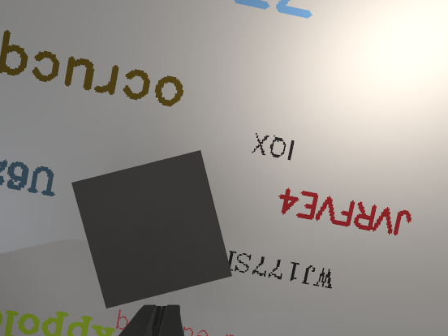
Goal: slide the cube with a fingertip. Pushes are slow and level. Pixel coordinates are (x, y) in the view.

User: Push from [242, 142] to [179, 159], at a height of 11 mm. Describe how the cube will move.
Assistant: It slides, and turns counterclockwise by about 25° (seen from above).
